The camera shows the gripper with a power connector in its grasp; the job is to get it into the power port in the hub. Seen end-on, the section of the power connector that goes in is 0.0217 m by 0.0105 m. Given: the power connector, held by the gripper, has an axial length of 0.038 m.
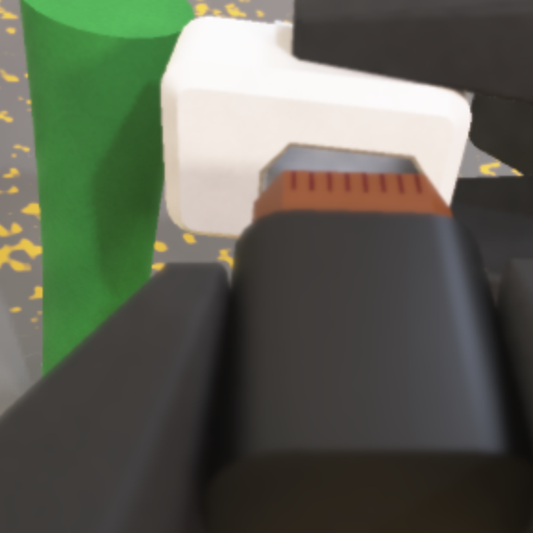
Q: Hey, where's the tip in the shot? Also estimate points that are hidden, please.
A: (352, 211)
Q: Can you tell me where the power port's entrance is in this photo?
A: (346, 188)
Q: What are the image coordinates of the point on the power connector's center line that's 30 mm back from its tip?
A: (369, 424)
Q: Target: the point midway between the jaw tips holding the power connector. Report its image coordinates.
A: (364, 308)
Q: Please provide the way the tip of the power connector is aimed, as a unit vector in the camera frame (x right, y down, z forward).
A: [-0.04, -0.68, 0.73]
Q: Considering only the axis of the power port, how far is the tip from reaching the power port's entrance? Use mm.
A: 15.4 mm
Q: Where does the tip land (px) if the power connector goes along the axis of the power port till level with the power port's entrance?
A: (350, 141)
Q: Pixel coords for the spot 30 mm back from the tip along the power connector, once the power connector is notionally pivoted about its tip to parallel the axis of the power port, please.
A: (355, 423)
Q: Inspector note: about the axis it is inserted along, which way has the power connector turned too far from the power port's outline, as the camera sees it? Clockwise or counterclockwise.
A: counterclockwise
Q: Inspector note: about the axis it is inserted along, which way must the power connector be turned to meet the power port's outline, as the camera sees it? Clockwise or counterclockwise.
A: clockwise
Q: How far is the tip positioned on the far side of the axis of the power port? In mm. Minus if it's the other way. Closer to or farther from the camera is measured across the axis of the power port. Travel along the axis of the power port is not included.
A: -7.0
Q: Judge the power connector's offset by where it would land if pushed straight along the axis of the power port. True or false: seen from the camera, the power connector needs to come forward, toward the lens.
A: False
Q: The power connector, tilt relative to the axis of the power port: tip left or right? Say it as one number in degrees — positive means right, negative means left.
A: -2.1
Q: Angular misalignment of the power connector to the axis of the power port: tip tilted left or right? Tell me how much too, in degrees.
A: left, 2.1°
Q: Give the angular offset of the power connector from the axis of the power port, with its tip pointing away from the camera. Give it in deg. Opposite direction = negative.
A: -0.3
